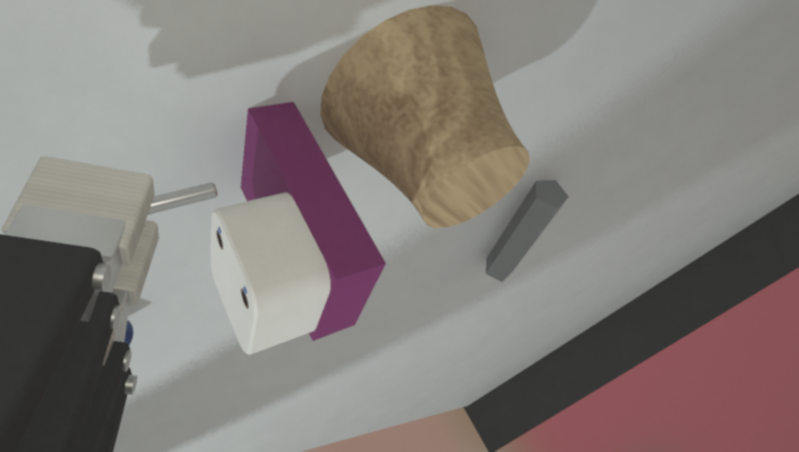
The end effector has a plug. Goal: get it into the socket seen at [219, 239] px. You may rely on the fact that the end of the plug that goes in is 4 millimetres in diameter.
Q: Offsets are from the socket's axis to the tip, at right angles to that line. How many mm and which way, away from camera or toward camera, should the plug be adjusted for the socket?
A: 28.9 mm away from the camera.
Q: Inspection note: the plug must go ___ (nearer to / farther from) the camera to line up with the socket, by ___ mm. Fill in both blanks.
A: Farther from, 28.9 mm
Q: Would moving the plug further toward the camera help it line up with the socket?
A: No
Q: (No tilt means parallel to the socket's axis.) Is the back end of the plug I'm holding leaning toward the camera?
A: No.
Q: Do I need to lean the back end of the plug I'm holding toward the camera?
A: Yes.
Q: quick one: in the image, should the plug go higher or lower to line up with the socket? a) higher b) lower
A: b
